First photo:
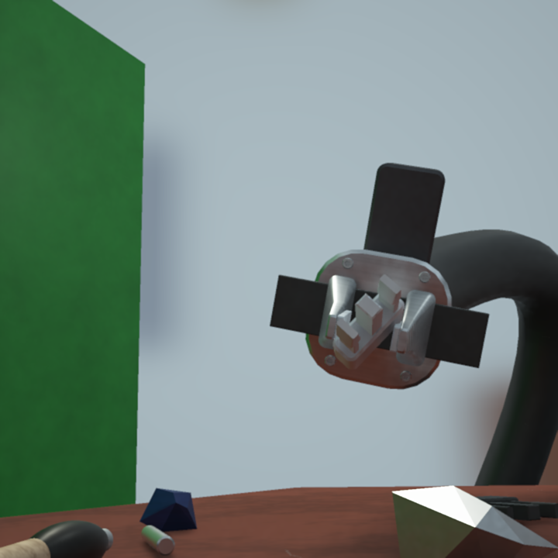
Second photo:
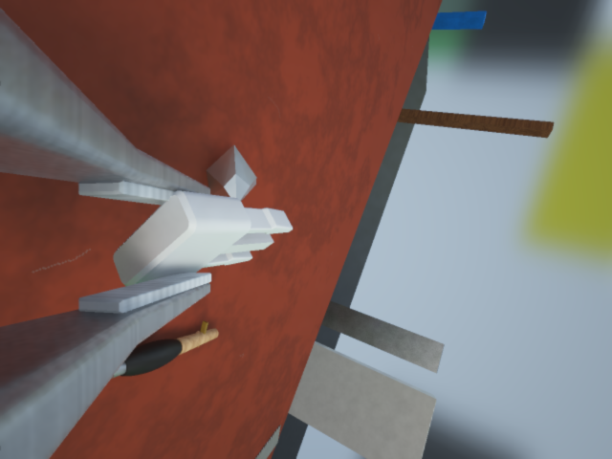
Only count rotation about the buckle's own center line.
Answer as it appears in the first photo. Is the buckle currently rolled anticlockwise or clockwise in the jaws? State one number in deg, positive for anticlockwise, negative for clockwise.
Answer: -32

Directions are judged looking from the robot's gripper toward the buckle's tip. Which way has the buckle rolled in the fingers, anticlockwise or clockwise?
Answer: anticlockwise
